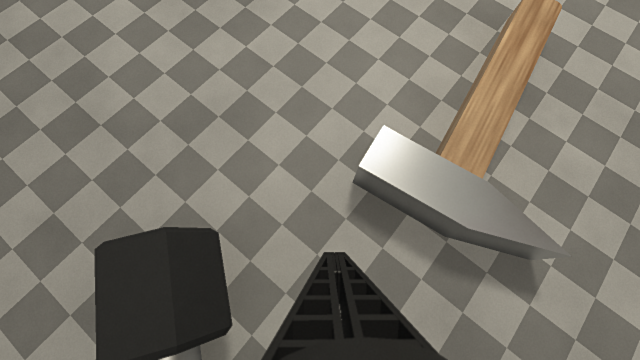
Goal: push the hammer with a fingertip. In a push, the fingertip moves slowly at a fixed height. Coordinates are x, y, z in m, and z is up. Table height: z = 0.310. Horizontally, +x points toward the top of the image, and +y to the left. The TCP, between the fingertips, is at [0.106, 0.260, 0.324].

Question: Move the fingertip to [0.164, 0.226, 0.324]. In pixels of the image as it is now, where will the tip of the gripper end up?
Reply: [392, 160]

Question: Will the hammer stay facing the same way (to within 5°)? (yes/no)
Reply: no
